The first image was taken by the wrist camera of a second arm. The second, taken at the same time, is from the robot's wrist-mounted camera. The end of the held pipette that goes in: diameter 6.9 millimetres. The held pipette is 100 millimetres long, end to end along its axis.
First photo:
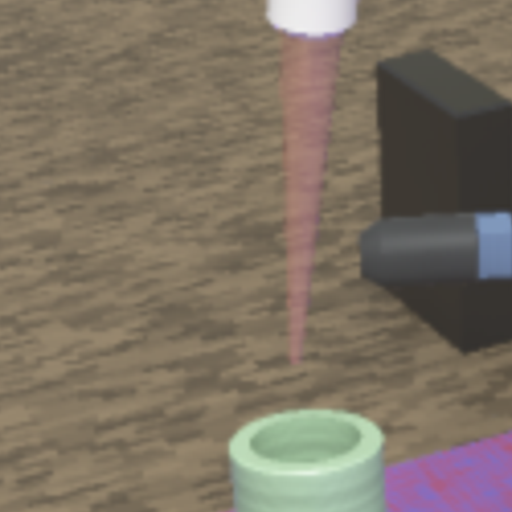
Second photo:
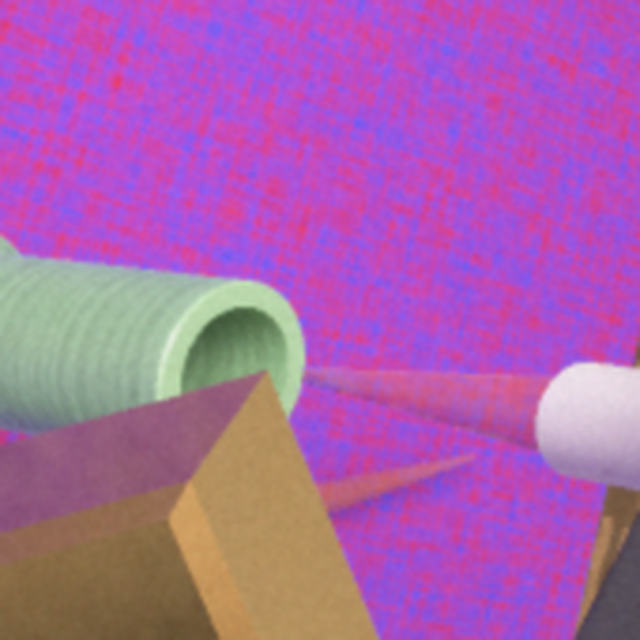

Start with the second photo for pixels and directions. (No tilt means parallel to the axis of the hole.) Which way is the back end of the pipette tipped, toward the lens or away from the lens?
Toward the lens

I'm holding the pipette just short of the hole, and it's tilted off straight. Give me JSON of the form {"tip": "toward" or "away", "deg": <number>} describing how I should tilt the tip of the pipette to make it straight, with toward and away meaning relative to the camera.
{"tip": "toward", "deg": 12}

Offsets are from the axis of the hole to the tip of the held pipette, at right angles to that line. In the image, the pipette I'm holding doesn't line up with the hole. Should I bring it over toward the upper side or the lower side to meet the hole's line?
lower
